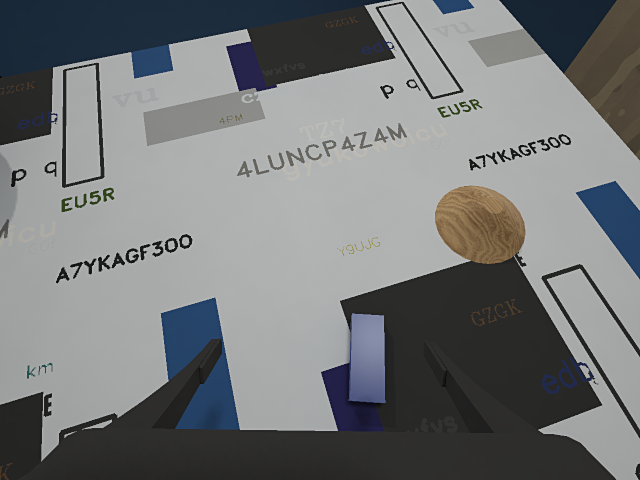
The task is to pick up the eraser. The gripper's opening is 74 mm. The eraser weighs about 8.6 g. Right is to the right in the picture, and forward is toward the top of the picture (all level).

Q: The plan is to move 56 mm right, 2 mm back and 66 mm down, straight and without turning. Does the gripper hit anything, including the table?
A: No

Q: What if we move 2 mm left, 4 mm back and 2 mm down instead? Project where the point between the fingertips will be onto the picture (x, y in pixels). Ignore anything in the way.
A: (317, 357)

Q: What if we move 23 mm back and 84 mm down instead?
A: (322, 412)

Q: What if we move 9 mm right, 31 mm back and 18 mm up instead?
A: (355, 450)

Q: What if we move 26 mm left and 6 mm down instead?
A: (253, 348)
